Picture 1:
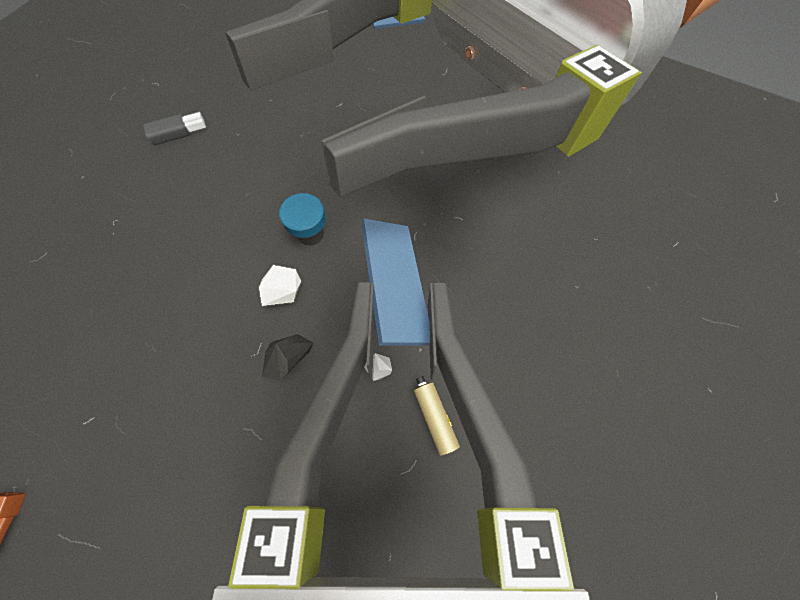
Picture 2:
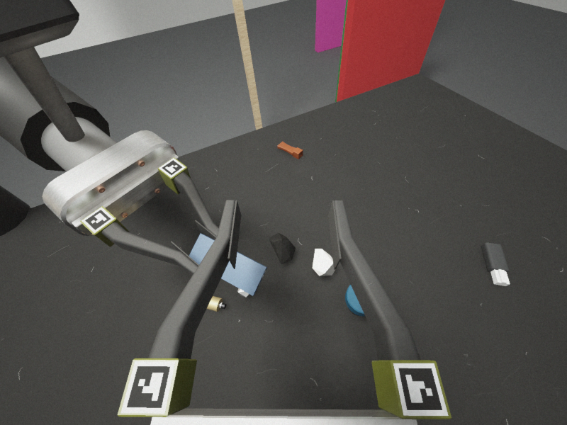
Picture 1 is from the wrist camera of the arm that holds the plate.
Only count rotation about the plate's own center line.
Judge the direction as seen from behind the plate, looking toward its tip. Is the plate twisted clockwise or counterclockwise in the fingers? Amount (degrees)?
clockwise, 25 degrees

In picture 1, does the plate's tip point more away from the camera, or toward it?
away

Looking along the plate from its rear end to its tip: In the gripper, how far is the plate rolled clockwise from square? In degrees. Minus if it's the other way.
25
